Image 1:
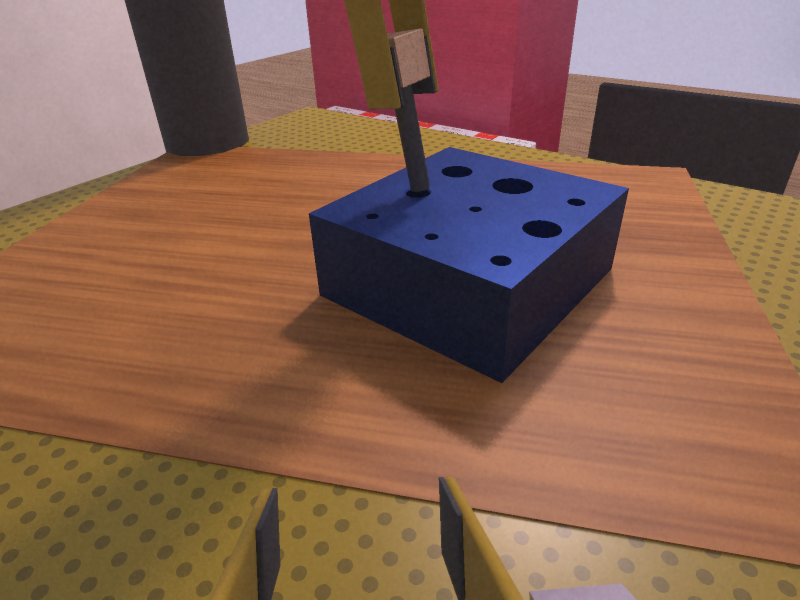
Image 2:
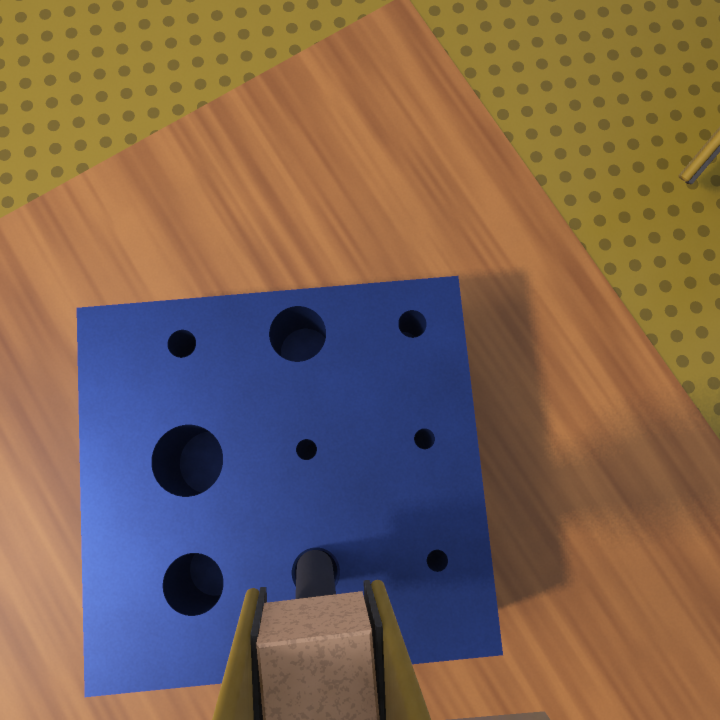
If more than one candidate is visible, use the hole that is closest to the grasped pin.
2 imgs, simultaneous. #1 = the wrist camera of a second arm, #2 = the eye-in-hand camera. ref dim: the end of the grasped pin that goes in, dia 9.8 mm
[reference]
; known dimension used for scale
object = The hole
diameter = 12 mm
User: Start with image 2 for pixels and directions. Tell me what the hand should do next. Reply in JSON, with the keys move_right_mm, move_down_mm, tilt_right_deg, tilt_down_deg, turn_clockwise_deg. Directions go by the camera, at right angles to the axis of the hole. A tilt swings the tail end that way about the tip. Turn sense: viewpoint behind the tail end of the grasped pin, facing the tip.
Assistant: {"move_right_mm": 0.2, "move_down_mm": 1.7, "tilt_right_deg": -4, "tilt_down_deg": -10, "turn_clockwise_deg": 0}
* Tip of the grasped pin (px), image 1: (420, 188)
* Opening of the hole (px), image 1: (417, 192)
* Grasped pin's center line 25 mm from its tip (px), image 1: (411, 138)
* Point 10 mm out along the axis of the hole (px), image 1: (417, 173)
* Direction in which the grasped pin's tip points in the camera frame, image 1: [0.20, 0.85, 0.50]
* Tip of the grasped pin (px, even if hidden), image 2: (314, 567)
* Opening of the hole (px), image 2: (315, 572)
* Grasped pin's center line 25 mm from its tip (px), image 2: (315, 599)
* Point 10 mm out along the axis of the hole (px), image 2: (313, 577)
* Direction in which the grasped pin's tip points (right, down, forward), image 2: [-0.09, 0.00, 1.00]
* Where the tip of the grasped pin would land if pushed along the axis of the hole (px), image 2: (315, 566)
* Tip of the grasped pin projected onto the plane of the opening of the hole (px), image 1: (420, 192)

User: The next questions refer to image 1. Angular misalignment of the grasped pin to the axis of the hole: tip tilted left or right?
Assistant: Right

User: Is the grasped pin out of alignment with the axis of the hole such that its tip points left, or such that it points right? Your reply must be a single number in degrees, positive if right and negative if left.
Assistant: +10
